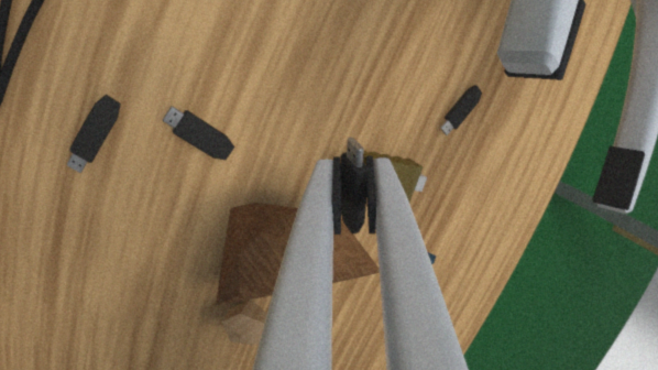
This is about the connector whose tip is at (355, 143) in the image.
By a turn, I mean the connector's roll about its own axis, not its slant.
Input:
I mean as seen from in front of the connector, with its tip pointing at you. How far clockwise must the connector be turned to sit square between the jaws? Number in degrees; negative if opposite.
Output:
28
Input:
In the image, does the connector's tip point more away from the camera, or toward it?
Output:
Toward
